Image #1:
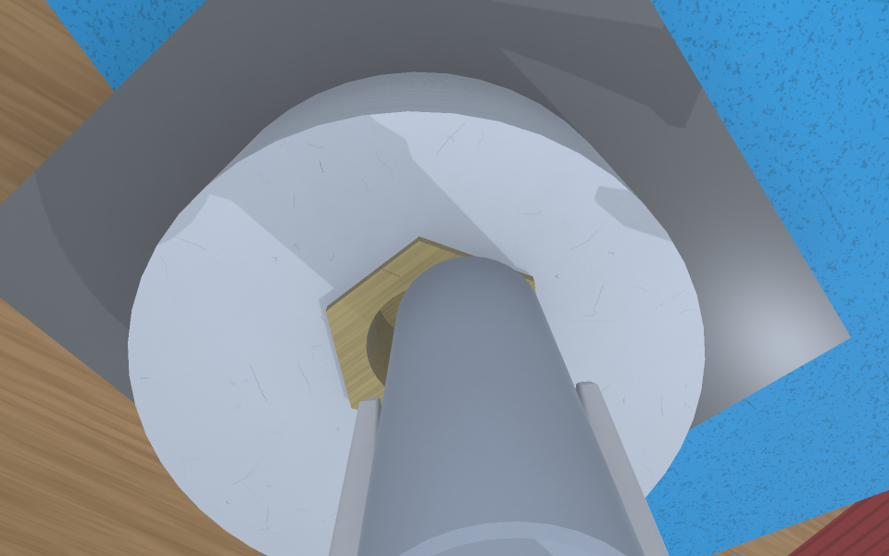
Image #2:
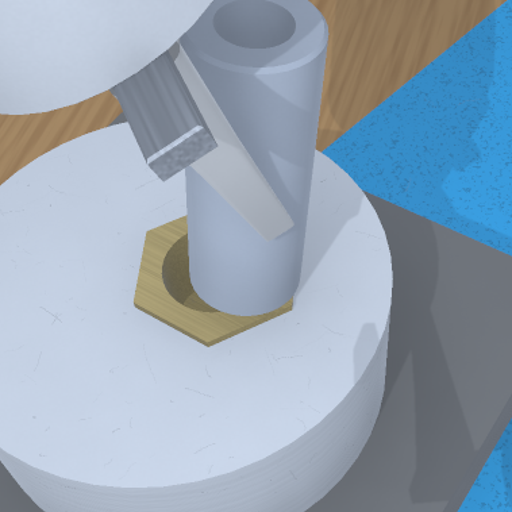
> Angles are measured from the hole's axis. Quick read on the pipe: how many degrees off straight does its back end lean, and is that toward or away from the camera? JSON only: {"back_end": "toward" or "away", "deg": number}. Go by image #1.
{"back_end": "toward", "deg": 7}
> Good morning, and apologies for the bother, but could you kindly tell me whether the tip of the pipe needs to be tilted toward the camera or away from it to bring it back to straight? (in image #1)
Toward
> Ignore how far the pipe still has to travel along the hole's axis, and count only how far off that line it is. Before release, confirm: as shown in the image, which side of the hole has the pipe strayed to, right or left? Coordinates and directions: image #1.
Right
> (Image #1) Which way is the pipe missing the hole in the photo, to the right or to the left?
It's missing it to the right.
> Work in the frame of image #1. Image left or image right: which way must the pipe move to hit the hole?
Image left
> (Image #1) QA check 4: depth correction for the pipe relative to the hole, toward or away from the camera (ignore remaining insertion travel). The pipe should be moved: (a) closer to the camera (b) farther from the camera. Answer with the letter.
b
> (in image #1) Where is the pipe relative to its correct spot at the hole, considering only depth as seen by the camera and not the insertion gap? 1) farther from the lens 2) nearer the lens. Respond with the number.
2
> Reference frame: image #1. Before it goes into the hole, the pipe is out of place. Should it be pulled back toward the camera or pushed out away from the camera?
Pushed out
